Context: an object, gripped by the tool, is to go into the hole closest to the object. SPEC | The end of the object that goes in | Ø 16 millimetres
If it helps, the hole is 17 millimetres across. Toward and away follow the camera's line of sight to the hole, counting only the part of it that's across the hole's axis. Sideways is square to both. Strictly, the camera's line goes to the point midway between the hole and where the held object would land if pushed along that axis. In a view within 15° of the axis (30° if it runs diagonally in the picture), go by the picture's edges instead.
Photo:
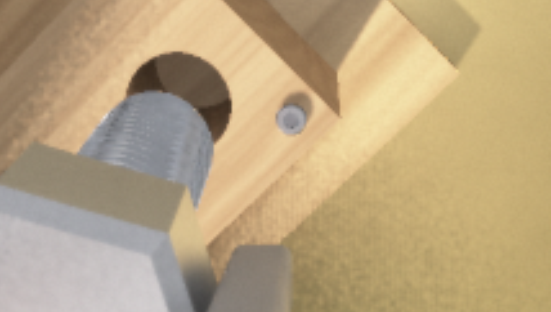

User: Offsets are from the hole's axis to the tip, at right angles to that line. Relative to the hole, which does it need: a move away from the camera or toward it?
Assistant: away

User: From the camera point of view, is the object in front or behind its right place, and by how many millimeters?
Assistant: In front, 0.8 mm
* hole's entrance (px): (178, 105)
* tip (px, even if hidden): (155, 146)
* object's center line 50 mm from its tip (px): (79, 292)
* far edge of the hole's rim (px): (154, 150)
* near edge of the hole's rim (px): (202, 58)
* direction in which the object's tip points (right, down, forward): [-0.06, -0.18, 0.98]
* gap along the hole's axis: 26.7 mm
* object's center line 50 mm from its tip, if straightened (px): (80, 292)
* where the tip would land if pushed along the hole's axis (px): (179, 100)
